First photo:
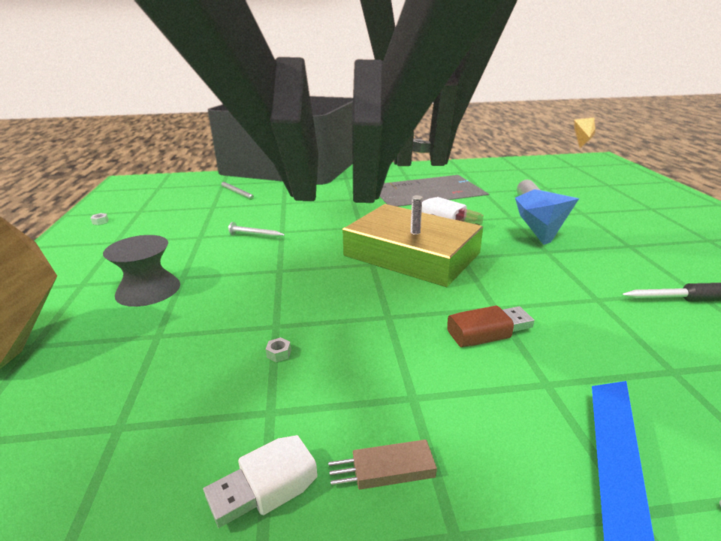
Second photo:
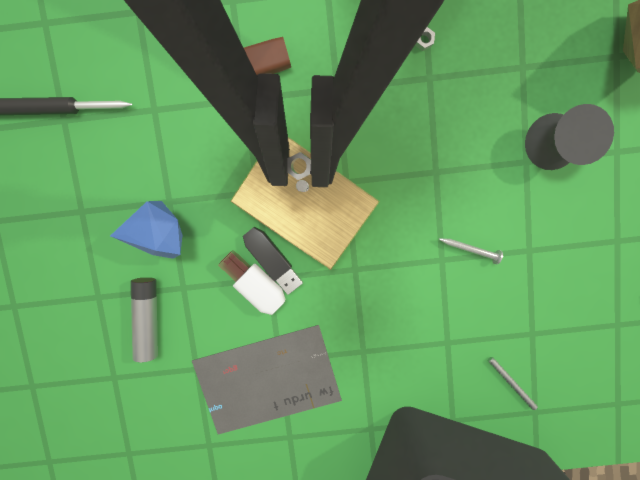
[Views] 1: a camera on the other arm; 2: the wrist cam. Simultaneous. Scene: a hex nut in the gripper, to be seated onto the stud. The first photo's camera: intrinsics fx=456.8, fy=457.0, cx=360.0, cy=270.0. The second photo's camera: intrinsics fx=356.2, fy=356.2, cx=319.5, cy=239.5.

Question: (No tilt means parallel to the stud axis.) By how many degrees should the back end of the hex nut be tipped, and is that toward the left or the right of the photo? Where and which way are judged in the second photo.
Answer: 7°, toward the right.

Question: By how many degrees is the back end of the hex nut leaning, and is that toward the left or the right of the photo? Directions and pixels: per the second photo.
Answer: 7°, toward the left.

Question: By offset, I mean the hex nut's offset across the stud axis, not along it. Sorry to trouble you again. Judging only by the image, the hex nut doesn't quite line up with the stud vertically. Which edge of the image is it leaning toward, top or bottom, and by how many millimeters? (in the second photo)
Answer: Top, 7 mm

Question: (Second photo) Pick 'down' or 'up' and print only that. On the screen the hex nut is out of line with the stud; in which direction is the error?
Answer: up

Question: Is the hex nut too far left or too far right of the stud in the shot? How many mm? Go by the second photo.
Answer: Right, 1 mm

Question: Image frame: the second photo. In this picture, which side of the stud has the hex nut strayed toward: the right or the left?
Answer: It has strayed toward the right.
